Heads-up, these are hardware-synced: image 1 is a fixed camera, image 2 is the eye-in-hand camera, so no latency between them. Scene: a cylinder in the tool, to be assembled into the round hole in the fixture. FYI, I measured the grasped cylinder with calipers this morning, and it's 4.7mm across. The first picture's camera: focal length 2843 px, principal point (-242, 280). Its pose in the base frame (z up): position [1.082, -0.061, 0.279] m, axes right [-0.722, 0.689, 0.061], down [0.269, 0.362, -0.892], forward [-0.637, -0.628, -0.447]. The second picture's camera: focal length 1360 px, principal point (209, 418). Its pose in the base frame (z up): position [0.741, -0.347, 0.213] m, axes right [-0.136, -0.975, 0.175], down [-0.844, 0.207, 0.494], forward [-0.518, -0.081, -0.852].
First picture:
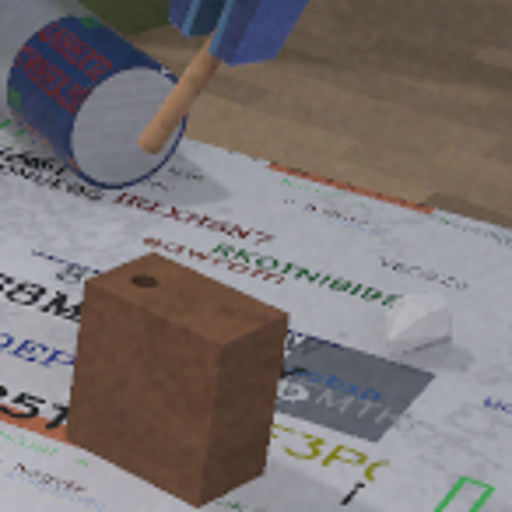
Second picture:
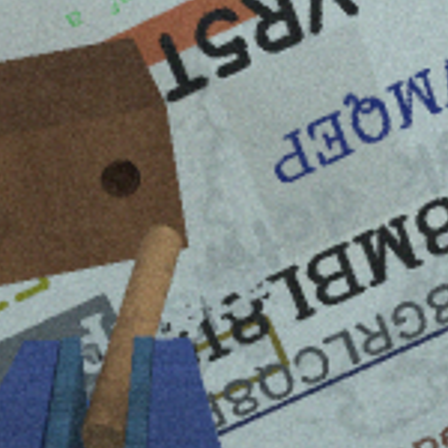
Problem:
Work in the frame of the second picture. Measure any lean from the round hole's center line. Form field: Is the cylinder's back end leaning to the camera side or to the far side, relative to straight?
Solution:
The back end leans 9° to the far side.
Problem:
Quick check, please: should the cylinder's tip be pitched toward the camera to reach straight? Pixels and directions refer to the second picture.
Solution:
No
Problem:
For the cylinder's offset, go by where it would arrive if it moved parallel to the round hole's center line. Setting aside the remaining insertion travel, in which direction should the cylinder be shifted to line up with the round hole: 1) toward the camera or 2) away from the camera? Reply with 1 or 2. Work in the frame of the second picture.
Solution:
2
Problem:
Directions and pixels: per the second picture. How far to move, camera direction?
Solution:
2.0 mm away from the camera.
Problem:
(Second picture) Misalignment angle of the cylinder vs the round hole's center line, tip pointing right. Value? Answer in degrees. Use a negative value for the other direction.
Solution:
23
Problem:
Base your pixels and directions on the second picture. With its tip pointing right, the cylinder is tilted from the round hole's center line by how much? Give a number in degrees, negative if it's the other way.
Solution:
23
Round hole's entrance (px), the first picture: (145, 281)
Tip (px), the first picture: (147, 147)
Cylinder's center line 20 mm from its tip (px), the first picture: (204, 65)
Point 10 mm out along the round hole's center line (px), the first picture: (151, 235)
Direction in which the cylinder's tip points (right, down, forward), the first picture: [-0.46, 0.74, 0.50]
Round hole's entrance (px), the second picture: (120, 178)
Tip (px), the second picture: (162, 241)
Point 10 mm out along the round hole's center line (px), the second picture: (129, 205)
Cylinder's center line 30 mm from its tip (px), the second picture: (107, 419)
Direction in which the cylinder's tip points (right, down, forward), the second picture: [0.16, -0.70, 0.69]
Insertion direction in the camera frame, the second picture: [-0.18, -0.49, 0.85]
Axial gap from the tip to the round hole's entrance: 28.7 mm
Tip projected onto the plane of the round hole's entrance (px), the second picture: (131, 160)
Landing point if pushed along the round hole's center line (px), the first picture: (129, 281)
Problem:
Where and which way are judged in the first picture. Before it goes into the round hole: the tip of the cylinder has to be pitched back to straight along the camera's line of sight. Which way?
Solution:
Toward the lens
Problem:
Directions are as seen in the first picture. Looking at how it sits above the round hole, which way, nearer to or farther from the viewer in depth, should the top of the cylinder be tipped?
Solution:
Away from the viewer
